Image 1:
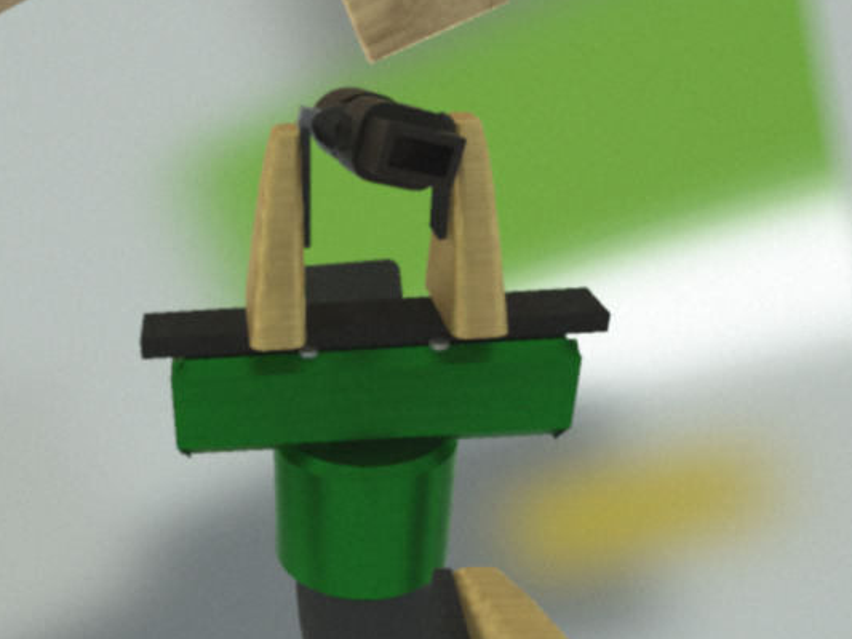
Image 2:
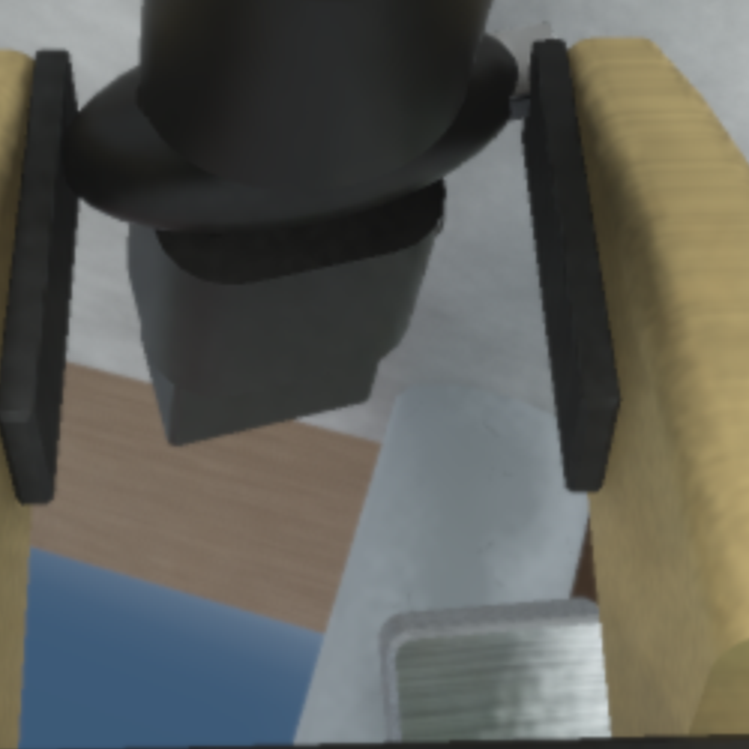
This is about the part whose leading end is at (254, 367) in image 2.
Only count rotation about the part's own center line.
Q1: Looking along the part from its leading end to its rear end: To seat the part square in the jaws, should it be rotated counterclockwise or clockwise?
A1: Counterclockwise
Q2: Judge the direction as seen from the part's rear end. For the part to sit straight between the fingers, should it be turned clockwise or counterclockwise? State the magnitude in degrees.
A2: Clockwise, 15°
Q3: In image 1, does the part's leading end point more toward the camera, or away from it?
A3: Toward
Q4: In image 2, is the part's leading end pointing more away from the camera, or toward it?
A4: Away
